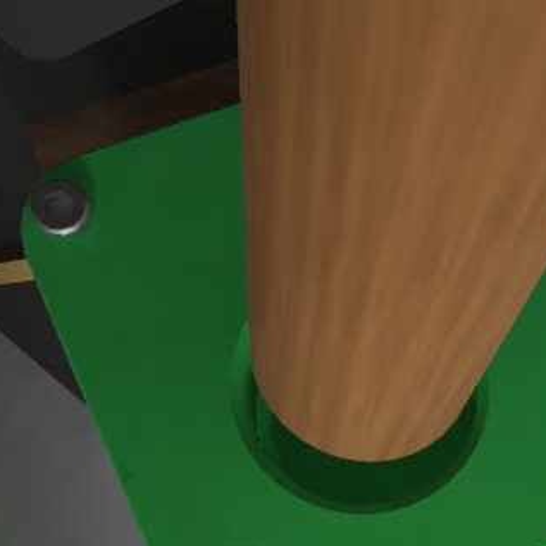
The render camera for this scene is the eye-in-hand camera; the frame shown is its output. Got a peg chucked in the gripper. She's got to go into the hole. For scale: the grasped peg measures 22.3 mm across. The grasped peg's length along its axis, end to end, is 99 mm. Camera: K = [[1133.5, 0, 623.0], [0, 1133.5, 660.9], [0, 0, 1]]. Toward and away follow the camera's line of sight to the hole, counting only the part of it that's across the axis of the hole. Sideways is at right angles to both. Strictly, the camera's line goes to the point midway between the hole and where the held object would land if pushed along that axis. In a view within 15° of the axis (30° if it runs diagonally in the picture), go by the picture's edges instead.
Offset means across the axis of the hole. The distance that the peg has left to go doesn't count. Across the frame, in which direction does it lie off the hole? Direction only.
right
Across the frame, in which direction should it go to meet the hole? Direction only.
left
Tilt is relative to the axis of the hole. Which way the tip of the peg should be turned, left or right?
It should be turned to the right.
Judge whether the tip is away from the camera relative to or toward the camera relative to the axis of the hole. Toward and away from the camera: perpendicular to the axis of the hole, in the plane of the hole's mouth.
Away
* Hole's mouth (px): (361, 387)
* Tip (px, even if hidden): (363, 359)
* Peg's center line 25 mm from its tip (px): (388, 262)
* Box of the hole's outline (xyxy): [241, 272, 477, 502]
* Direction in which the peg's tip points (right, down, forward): [-0.30, 0.07, 0.95]
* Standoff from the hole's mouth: 5.5 mm
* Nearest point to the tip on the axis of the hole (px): (355, 373)
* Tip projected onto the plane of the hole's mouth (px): (368, 374)
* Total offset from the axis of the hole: 1.6 mm
